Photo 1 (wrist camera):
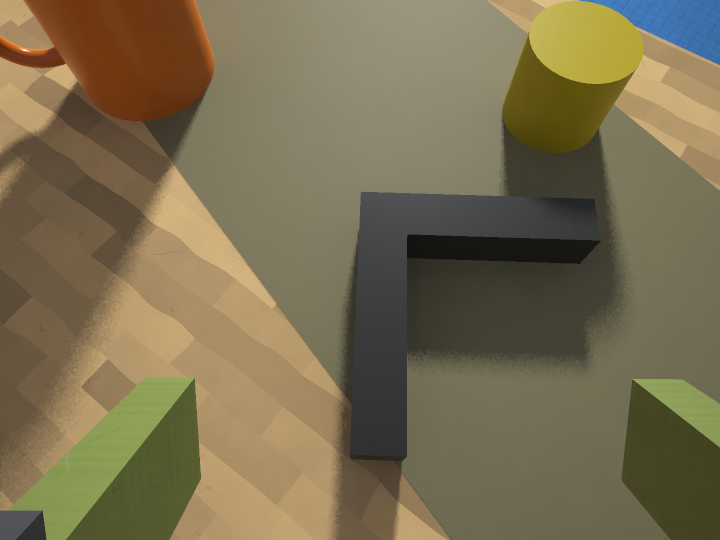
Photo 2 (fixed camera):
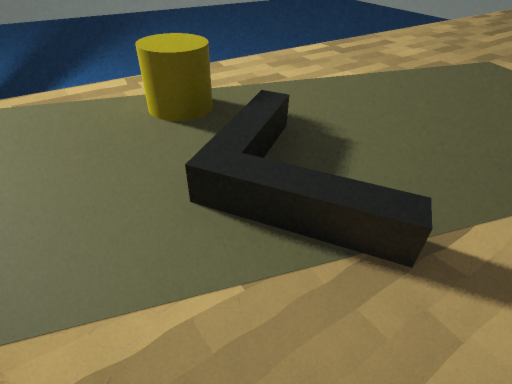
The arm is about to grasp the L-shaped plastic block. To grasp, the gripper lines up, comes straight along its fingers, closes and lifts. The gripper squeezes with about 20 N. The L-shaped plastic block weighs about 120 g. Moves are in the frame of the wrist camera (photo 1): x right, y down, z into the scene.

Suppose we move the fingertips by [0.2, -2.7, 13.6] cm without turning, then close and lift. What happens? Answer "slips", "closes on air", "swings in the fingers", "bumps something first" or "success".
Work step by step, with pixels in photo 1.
Open fingertips: [296, 278] and [478, 279]
Their height above the table: 2.5 cm
Way in: clear.
The fingers overlap it by 0.9 cm from their tips.
Width at the pads: 2.2 cm
Once gripped, the pads press on it head-on.
Weight: about 120 g
Center of mass: [431, 279]
The pads can hold that.
Answer: success

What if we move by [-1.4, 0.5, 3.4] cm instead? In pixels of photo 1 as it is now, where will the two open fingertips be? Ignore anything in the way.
[188, 406] and [505, 407]

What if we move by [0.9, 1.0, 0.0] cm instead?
[245, 476] and [667, 478]

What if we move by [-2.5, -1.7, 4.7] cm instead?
[162, 319] and [452, 319]
